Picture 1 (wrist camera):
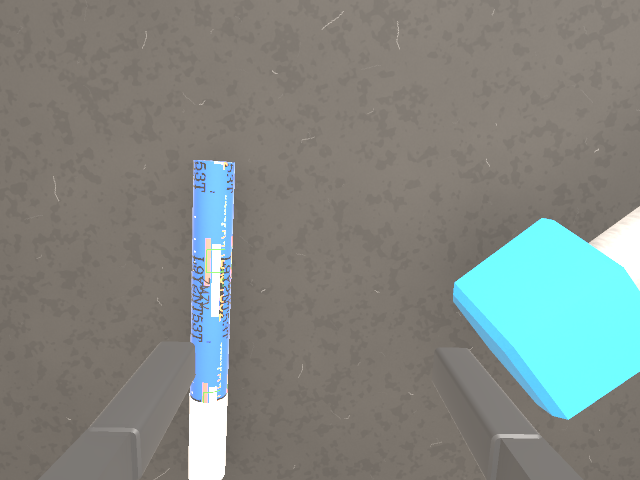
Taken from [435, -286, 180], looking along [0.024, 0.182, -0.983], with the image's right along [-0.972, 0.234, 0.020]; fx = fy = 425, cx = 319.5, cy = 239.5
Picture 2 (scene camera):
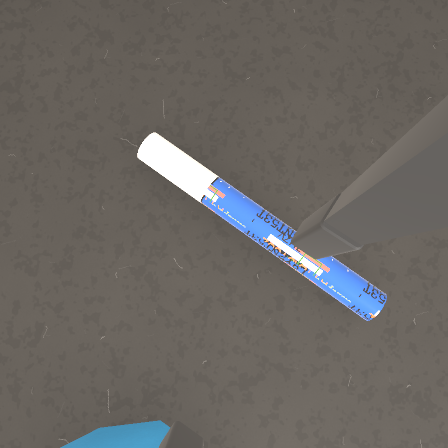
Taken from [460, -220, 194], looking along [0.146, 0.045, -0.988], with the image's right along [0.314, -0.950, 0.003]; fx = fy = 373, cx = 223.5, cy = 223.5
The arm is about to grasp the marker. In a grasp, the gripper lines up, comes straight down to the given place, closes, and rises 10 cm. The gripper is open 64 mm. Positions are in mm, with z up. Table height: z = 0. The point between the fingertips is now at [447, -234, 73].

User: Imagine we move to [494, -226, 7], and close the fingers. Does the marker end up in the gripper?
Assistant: Yes.

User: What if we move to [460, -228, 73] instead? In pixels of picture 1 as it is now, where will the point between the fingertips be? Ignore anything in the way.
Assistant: [271, 393]

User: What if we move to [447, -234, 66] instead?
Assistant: [314, 352]
